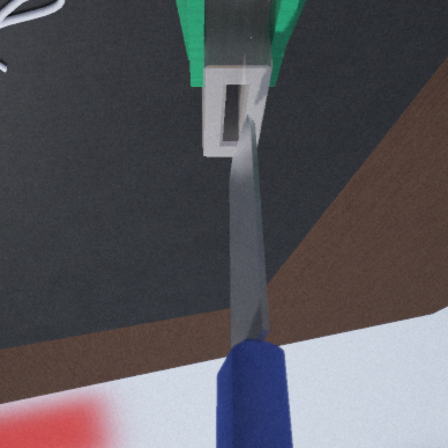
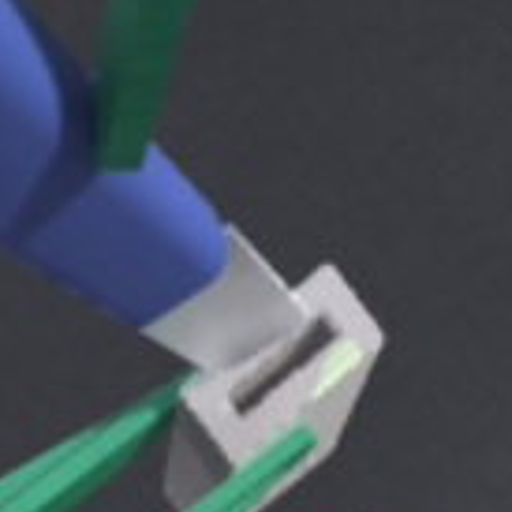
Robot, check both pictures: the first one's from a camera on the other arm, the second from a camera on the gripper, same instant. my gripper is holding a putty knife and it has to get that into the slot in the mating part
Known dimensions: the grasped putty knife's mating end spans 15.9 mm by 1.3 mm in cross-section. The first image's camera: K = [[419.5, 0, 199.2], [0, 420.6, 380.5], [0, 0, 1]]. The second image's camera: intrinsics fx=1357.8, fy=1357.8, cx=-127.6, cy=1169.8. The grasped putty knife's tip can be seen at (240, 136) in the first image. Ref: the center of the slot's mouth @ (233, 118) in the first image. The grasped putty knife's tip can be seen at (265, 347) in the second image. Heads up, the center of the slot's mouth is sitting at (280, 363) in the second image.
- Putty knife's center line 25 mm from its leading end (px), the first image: (243, 198)
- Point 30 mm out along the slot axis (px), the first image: (234, 220)
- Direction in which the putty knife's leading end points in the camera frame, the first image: [0.03, -0.86, 0.51]
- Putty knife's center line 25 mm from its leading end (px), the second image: (236, 324)
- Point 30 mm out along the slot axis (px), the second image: (309, 274)
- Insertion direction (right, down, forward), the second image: [0.15, -0.14, 0.98]
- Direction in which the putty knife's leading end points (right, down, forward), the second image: [0.41, -0.37, 0.83]
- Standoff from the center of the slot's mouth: 8 mm
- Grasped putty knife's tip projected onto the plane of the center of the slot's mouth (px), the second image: (259, 369)
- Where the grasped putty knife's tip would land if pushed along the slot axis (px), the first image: (240, 108)

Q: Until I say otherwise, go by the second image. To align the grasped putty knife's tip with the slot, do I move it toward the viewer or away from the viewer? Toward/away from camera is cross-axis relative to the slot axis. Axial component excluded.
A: Away

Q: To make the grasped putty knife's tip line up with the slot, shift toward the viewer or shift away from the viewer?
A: Away

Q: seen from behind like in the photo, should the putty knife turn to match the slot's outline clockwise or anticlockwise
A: anticlockwise

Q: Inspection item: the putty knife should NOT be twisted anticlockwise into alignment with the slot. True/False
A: False

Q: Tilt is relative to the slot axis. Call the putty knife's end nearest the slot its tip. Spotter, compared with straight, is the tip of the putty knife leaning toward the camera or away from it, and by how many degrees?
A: Away from the camera, 18°

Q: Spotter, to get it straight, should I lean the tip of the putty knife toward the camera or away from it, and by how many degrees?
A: Toward the camera, 18°

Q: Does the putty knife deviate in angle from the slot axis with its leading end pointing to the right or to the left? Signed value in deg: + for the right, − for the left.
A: +11

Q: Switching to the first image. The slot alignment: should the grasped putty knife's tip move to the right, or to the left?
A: Left

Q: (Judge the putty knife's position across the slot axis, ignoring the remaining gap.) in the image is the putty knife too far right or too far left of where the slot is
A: too far right
